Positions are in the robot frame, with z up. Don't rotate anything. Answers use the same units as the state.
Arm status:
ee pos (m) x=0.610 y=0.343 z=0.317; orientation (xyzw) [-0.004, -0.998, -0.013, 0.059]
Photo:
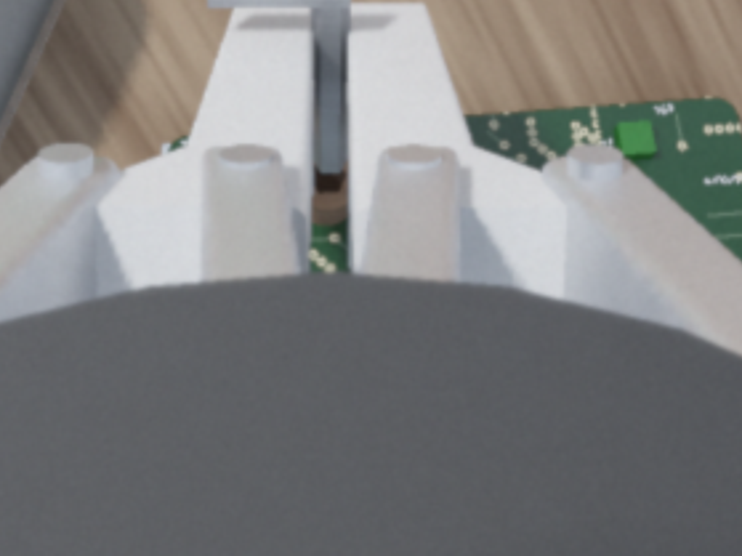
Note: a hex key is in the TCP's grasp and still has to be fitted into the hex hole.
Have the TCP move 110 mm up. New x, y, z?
x=0.610 y=0.343 z=0.427

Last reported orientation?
[-0.004, -0.998, -0.013, 0.059]
